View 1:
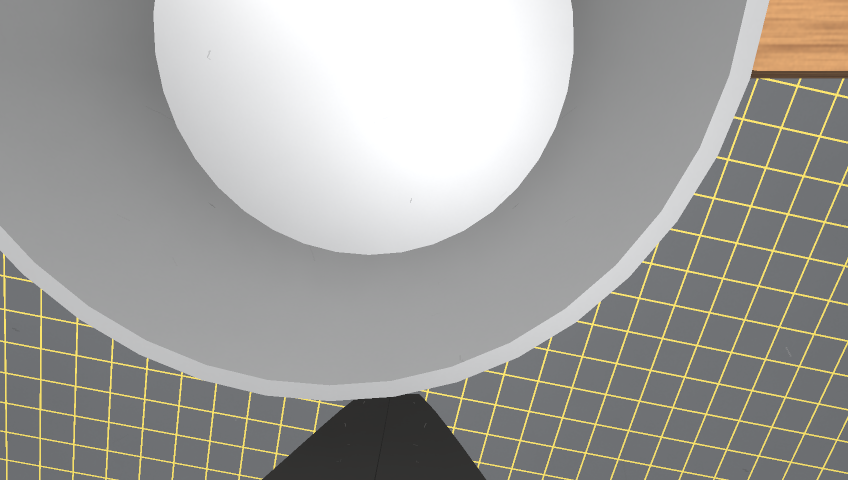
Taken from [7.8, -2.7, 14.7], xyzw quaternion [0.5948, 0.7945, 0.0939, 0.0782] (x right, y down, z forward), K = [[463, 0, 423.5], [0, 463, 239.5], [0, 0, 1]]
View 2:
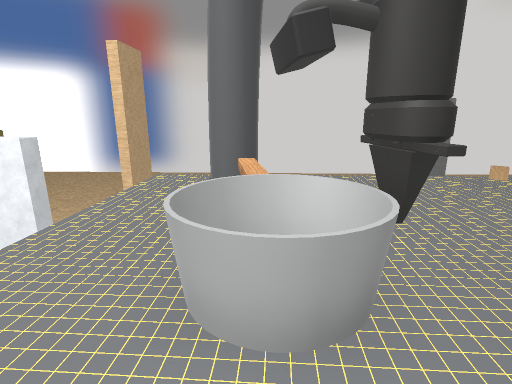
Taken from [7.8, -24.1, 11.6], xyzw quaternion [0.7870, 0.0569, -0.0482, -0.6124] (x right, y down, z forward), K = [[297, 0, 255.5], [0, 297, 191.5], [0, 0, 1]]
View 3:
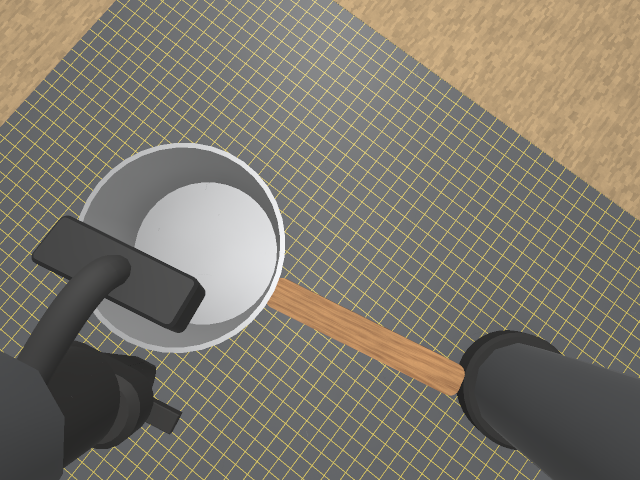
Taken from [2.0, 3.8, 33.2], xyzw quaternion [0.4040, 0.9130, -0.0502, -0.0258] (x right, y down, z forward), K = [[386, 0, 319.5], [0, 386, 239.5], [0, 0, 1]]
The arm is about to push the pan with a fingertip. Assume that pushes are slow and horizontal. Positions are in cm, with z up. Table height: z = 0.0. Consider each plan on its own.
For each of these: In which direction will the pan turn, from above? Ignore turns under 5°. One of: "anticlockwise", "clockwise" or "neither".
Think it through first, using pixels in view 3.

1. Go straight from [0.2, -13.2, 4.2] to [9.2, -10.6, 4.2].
Center of mass: [207, 254]
Path: [173, 119] to [113, 226]
Looking along the push, its line passes 6.9 cm right of the center of mass.
Pushing on the right turns it counterclockwise.
Answer: anticlockwise

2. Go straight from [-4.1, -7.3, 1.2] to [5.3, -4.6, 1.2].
Center of mass: [207, 254]
Path: [269, 143] to [216, 245]
Looking along the push, its line passes 0.1 cm right of the center of mass.
That leaves almost no lever to turn it.
Answer: neither

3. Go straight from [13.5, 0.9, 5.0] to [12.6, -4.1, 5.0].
Center of mass: [207, 254]
Path: [178, 378] to [136, 319]
Looking along the push, its line passes 6.3 cm left of the center of mass.
Pushing on the left turns it clockwise.
Answer: clockwise
